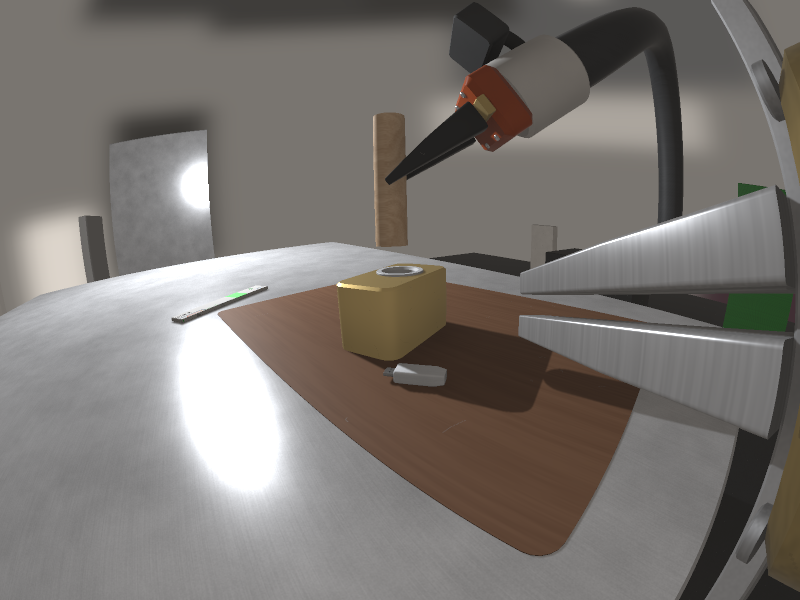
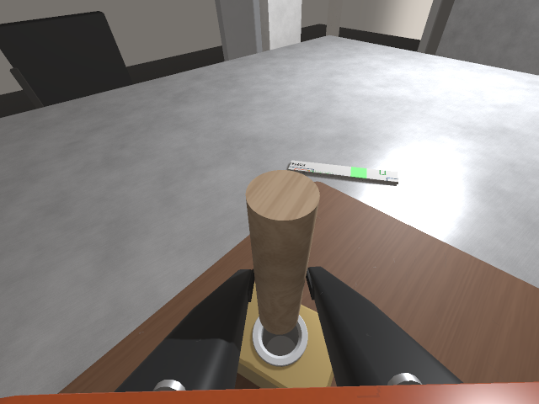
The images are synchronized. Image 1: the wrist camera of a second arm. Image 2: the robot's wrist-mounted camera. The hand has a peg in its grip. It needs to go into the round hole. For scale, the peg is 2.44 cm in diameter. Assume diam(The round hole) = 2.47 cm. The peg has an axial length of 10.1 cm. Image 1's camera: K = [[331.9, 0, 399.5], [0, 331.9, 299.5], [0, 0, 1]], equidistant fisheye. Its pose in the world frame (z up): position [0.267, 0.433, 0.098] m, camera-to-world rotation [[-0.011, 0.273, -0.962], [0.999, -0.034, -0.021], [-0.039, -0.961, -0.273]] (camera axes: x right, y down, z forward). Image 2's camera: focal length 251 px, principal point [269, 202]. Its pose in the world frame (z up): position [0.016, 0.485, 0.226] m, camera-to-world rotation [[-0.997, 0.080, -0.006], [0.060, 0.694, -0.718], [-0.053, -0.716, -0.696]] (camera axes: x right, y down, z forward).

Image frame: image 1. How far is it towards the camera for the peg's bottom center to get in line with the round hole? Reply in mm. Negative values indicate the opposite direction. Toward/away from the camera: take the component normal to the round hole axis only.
0
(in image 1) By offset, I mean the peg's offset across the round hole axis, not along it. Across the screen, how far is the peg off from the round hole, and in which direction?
5 mm to the left
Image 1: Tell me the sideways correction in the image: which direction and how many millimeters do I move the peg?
Right, 5 mm
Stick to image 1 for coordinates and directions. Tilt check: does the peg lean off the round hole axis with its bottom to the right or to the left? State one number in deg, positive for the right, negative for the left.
-1
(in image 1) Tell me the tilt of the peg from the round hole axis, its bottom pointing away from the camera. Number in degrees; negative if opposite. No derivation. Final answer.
-2
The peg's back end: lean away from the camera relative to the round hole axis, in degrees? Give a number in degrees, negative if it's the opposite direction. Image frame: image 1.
2
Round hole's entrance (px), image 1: [399, 269]
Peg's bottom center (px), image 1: [391, 245]
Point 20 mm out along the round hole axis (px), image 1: [398, 244]
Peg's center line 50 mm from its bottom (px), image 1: [390, 180]
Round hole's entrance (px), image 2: [279, 333]
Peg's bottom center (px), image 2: [278, 313]
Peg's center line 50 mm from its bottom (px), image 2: [280, 271]
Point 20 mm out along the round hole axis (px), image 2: [279, 321]
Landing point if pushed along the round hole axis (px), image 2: [279, 324]
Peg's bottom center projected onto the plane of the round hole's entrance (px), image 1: [392, 270]
